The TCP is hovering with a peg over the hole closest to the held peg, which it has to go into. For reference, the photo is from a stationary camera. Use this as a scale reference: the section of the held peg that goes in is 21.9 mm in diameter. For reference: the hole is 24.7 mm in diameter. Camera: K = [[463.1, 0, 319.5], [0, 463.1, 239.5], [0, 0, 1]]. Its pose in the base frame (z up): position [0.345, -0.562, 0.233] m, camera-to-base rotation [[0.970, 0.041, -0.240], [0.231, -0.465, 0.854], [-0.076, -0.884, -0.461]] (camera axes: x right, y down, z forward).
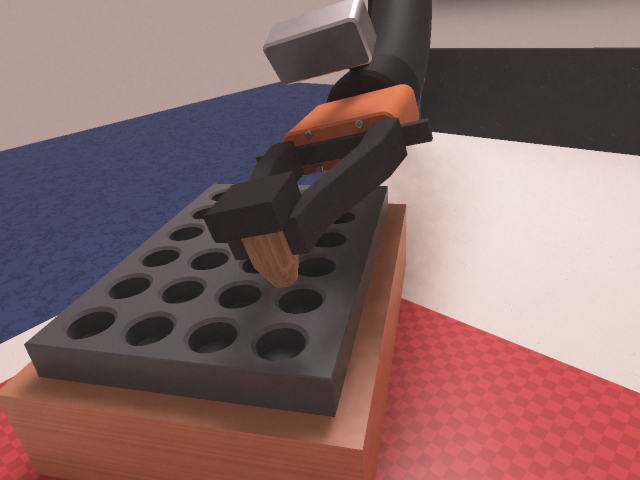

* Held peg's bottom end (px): x=285, y=280
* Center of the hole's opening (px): x=280, y=340
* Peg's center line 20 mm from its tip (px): x=270, y=243
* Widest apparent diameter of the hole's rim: 51 px
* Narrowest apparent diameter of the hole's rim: 32 px
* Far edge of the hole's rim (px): x=278, y=325
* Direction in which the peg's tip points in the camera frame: [0.31, 0.84, 0.44]
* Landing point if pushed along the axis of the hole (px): x=293, y=335

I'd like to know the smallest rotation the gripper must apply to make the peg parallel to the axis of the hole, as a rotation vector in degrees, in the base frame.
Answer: [-3, 13, 0]

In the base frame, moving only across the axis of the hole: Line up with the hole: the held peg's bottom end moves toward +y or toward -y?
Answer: -y

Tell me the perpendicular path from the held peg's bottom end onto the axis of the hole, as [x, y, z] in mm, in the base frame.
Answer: [-5.1, -4.9, 0.0]

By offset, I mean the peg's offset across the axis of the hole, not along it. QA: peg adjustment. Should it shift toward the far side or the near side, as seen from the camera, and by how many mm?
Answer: Near side, 2.6 mm

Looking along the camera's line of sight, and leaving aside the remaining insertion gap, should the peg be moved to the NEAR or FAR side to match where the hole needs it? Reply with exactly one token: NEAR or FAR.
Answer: NEAR

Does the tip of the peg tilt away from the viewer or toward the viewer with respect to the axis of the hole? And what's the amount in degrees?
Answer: 2° toward

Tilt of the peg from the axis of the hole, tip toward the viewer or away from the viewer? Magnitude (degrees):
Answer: 2° toward
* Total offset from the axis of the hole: 7.1 mm
